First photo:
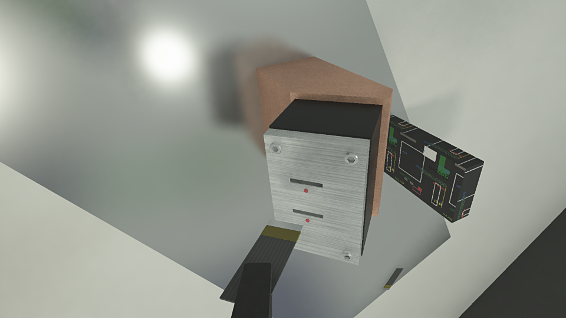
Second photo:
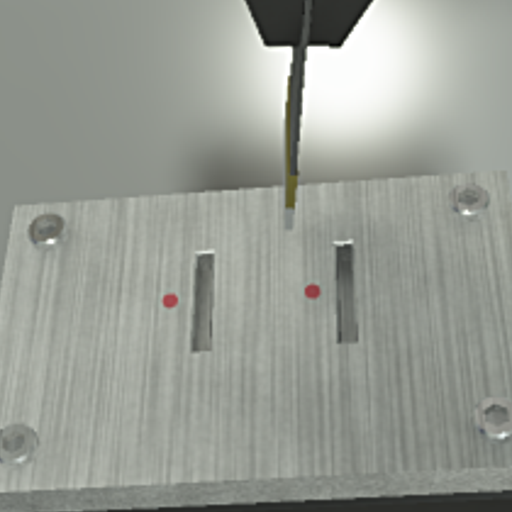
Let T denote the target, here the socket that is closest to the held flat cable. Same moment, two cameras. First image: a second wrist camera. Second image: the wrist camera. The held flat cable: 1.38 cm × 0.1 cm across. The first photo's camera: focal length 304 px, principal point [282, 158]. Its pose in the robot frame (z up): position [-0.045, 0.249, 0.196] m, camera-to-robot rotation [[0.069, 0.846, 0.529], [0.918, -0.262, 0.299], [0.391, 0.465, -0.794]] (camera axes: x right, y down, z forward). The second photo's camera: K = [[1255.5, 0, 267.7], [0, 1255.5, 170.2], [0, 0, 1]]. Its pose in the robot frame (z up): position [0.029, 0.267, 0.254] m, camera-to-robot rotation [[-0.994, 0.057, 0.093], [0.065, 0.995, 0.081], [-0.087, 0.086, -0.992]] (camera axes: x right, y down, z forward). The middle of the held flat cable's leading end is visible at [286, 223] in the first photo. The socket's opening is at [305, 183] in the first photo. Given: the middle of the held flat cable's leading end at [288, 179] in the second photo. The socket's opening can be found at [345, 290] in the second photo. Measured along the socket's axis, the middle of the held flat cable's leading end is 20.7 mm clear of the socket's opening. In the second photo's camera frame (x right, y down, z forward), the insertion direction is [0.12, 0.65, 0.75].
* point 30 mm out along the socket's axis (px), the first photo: [278, 231]
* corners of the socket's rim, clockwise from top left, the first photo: [289, 178], [322, 184], [322, 187], [290, 182]
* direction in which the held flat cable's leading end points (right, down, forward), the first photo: [0.33, -0.39, 0.86]
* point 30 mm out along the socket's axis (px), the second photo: [325, 128]
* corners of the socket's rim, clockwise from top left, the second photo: [335, 243], [351, 242], [356, 340], [339, 341]
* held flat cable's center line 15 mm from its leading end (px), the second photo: [295, 93]
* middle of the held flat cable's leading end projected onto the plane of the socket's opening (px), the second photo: [305, 285]
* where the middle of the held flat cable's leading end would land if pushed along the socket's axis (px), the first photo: [303, 191]
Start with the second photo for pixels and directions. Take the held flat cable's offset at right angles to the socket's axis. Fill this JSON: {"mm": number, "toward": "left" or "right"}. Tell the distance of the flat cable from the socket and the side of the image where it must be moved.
{"mm": 5, "toward": "right"}
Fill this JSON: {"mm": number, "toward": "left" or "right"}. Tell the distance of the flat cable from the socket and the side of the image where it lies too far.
{"mm": 5, "toward": "left"}
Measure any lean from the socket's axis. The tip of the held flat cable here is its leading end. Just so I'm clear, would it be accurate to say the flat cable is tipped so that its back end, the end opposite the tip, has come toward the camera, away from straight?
Yes
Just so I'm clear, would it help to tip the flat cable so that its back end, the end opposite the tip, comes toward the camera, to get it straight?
No
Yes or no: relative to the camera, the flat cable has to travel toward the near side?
Yes
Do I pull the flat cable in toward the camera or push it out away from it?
Pull it in toward the camera, 2 mm.
